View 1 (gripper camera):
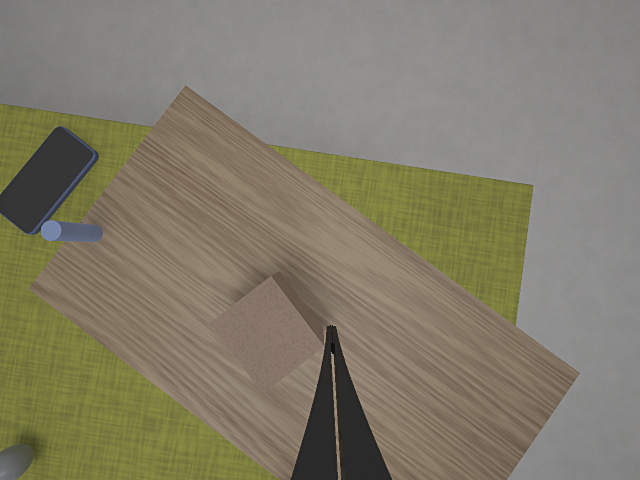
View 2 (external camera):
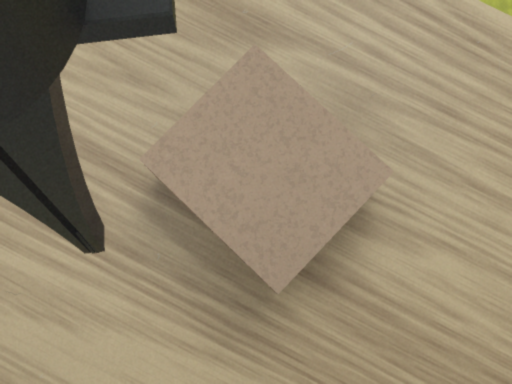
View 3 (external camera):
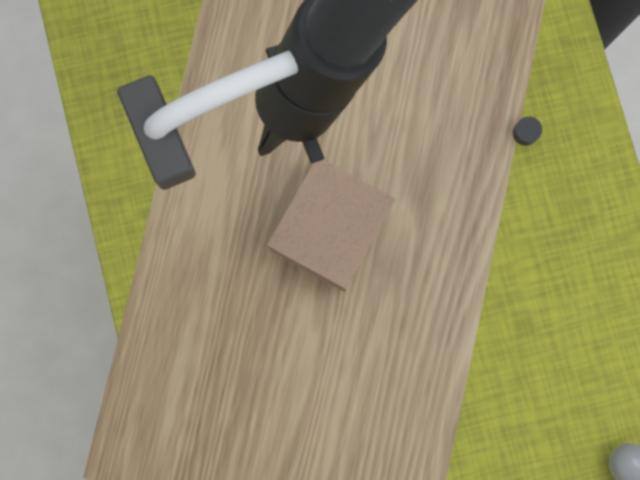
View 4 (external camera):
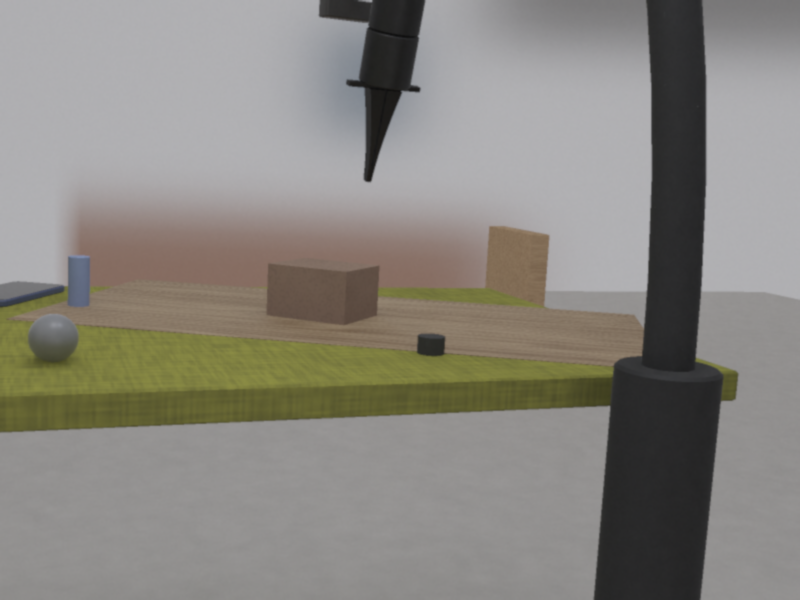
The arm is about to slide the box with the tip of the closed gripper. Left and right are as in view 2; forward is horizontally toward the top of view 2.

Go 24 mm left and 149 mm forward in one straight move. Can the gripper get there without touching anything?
Yes.
